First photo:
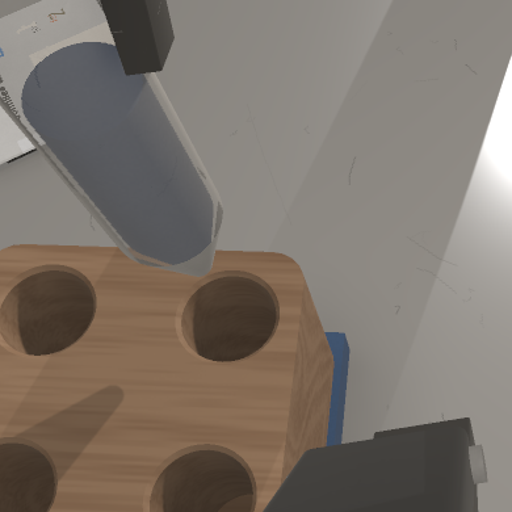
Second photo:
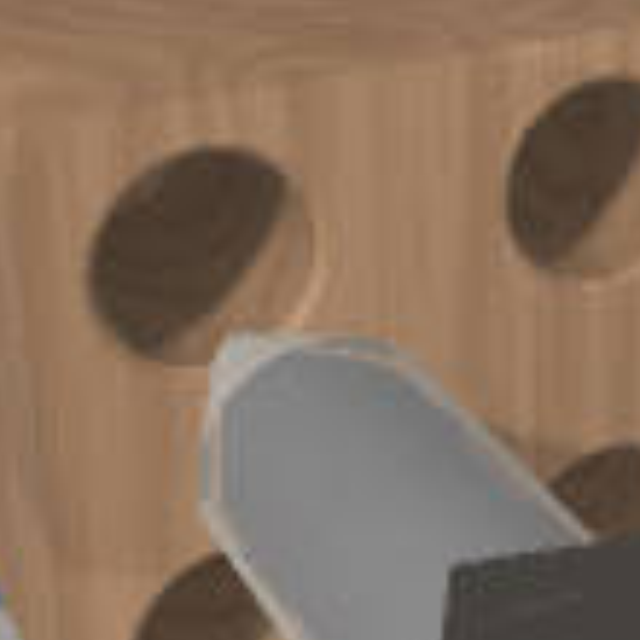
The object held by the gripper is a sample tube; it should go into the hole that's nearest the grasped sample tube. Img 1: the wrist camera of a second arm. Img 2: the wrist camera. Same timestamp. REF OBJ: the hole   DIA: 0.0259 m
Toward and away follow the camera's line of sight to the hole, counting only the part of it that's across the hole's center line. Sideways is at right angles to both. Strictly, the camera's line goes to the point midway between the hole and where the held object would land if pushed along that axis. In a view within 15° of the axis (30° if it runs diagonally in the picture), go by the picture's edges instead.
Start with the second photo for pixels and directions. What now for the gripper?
Move the sample tube 3.7 mm to the right and 1.9 mm toward the top of the picture. Then guide it straight in.
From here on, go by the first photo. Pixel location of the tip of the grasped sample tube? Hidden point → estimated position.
(199, 265)
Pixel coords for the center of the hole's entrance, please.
(227, 316)
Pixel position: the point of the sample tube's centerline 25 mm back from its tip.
(163, 210)
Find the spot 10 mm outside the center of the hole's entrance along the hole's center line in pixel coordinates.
(217, 299)
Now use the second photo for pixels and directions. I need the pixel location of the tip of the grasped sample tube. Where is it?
(242, 360)
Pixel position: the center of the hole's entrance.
(211, 265)
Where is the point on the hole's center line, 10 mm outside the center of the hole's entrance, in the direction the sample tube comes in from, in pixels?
(240, 297)
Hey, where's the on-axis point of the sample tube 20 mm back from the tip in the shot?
(314, 446)
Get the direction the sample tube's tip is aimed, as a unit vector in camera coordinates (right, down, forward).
[-0.48, -0.33, 0.81]
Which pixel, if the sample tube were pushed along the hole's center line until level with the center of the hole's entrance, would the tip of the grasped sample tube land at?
(180, 286)
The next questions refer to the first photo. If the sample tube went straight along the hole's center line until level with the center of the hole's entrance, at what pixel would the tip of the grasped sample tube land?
(222, 303)
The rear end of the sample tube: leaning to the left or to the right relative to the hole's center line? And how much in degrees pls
2 degrees left
